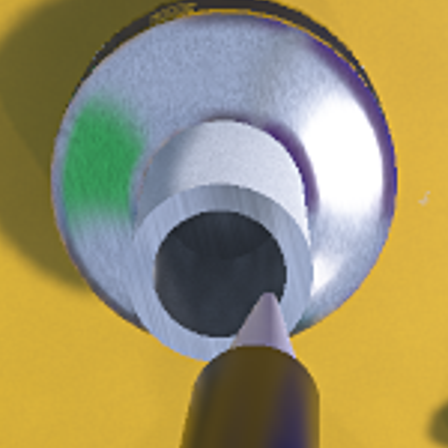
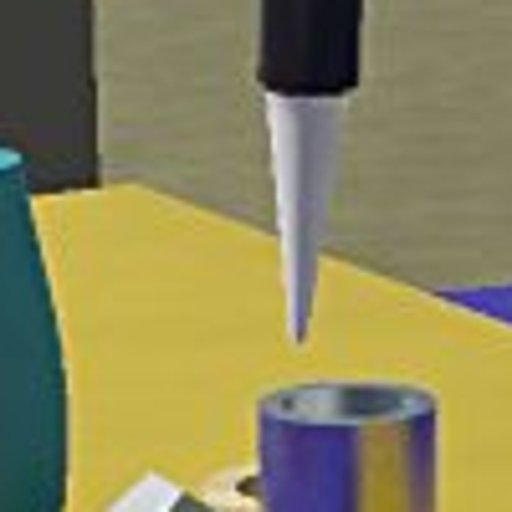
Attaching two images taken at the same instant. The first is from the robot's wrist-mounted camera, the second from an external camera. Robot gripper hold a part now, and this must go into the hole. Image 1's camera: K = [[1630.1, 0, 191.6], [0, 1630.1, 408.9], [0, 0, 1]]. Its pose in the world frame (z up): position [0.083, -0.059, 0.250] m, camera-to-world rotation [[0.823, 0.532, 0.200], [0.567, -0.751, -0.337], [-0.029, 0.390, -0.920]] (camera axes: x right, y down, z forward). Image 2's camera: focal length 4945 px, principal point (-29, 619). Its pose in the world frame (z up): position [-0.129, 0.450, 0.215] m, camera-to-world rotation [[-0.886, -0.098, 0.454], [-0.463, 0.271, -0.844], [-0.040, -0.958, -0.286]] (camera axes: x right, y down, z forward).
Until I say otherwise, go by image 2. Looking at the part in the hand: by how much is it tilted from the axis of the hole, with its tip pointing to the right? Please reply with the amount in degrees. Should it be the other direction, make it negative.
-3
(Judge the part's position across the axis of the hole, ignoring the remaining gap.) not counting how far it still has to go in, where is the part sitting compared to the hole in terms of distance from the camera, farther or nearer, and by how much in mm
nearer, 0.7 mm
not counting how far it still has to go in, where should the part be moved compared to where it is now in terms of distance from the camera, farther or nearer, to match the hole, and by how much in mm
farther, 0.7 mm
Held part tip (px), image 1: (268, 301)
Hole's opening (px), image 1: (219, 275)
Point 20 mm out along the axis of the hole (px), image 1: (217, 331)
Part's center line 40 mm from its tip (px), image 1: (251, 432)
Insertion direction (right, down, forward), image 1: [0.03, -0.39, 0.92]
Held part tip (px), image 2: (299, 339)
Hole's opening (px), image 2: (346, 402)
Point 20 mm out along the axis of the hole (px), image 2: (343, 248)
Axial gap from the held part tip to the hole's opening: 8.5 mm
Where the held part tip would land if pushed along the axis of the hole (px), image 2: (300, 404)
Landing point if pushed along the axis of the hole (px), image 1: (267, 278)
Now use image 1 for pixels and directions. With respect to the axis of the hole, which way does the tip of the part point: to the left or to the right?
Right
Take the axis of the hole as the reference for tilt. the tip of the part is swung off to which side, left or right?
right
